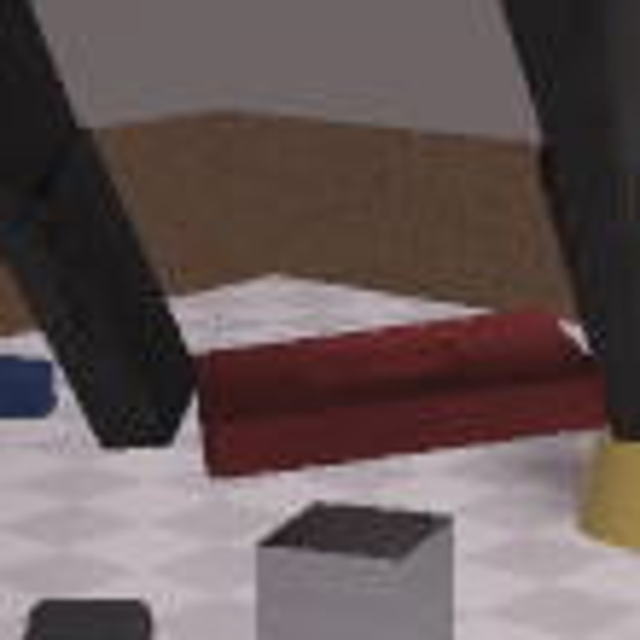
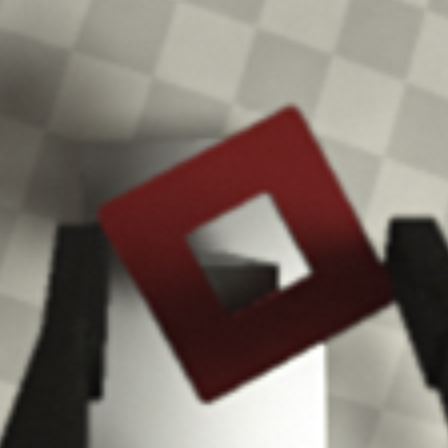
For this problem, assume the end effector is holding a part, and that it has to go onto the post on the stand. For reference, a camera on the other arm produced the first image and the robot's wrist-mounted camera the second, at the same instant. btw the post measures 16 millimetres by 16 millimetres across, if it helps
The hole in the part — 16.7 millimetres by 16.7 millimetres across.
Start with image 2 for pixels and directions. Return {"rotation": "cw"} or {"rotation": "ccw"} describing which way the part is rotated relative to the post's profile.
{"rotation": "ccw"}
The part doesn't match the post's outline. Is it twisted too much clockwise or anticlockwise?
anticlockwise
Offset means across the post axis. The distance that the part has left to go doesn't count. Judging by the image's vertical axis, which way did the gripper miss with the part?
Up
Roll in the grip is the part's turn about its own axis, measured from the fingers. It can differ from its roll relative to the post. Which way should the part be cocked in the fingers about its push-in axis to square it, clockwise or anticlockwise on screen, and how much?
clockwise, 27°
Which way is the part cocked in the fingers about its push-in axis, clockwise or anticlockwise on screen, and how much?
anticlockwise, 27°
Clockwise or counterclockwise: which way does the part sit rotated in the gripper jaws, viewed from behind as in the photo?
Counterclockwise
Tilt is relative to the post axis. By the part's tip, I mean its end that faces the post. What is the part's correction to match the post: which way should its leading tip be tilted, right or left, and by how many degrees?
Left, 6 degrees
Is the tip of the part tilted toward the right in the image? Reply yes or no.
yes
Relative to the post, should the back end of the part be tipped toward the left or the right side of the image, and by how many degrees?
Toward the right side, 6 degrees
